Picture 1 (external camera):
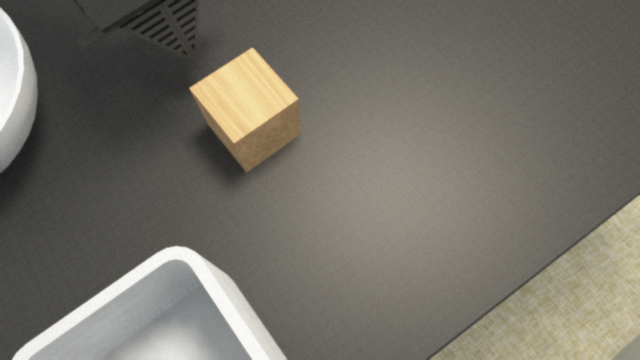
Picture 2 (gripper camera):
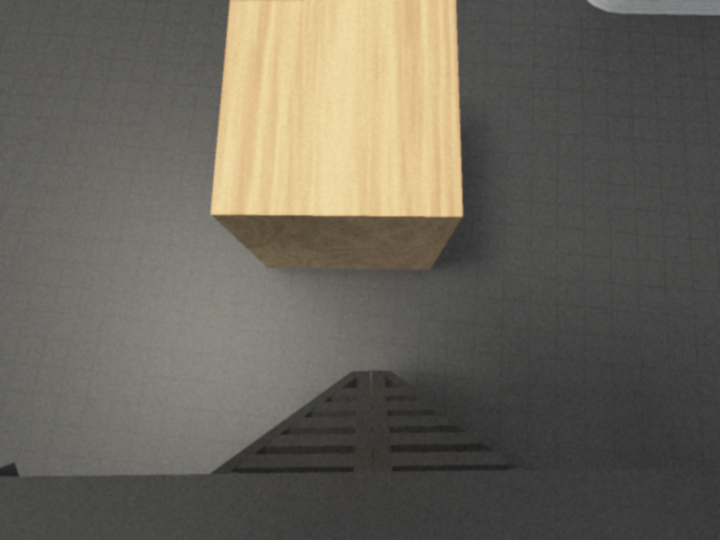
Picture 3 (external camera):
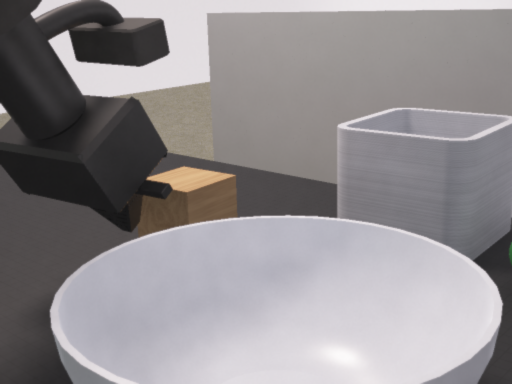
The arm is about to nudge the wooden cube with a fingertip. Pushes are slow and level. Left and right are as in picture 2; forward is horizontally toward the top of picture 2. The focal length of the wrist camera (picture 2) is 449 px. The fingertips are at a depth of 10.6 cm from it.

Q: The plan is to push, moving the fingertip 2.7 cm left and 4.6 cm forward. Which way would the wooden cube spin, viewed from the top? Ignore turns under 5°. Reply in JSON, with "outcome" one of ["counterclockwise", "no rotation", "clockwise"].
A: {"outcome": "clockwise"}
